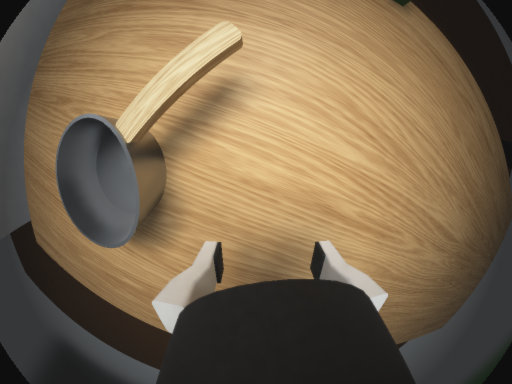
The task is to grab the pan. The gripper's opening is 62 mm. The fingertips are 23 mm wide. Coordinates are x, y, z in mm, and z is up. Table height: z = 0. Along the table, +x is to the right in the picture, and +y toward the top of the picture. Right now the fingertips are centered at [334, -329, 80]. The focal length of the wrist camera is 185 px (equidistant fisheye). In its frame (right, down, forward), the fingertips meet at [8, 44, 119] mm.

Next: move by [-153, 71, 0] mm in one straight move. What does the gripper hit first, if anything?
Nothing

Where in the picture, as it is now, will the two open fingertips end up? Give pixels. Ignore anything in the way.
[59, 165] and [97, 159]
